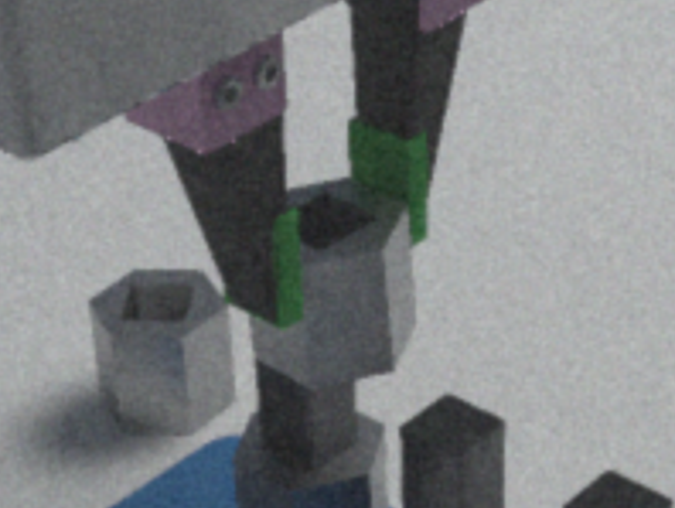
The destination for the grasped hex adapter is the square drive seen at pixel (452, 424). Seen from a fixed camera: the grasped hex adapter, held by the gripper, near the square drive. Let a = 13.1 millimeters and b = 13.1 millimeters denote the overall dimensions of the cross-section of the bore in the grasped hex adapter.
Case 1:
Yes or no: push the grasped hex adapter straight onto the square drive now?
No. Swing the grasped hex adapter's top 2.9 degrees right, pivoting on its lower end. Roll it 5.2 degrees counterclockwise, as seen from its top. Move the grasped hex adapter 18.8 mm right and 19.7 mm closer to the camera. Then slide it straight on.
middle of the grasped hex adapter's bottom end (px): [336, 341]
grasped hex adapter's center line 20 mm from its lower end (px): [324, 240]
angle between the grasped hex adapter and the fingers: 2.9 degrees
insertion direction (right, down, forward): [0.05, 0.80, 0.60]
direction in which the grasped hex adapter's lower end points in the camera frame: [0.10, 0.79, 0.60]
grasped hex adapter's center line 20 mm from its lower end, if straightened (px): [331, 240]
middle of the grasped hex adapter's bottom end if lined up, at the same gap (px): [452, 407]
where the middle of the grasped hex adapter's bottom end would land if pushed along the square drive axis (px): [336, 358]
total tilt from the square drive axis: 2.9 degrees
